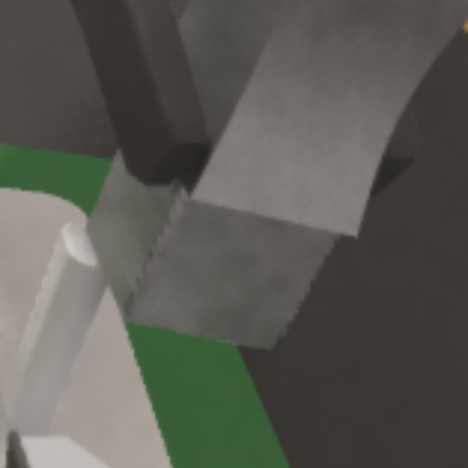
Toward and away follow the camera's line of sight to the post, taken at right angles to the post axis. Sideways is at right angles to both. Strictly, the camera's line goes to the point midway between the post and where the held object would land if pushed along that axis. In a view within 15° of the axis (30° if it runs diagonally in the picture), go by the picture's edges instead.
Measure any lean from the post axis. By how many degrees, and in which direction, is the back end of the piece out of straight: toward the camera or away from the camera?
7.3°, away from the camera

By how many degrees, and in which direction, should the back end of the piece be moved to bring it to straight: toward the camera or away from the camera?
7.3°, toward the camera

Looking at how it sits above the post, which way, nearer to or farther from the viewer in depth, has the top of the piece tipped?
Away from the viewer

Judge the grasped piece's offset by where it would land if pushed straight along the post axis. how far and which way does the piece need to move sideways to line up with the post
10.4 mm left

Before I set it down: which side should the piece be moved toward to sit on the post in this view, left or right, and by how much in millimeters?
Left, 10.4 millimeters

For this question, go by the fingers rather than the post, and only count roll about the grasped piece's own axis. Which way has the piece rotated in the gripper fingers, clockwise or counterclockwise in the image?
Clockwise

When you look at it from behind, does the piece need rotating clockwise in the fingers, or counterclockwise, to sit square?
counterclockwise

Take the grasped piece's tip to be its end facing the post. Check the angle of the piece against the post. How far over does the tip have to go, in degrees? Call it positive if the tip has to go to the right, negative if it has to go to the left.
+1.8°

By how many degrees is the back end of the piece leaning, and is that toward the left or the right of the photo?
1.8°, toward the right.

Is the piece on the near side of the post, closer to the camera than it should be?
Yes

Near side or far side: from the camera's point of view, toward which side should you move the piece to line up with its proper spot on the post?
Far side

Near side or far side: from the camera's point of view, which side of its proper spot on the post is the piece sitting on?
Near side
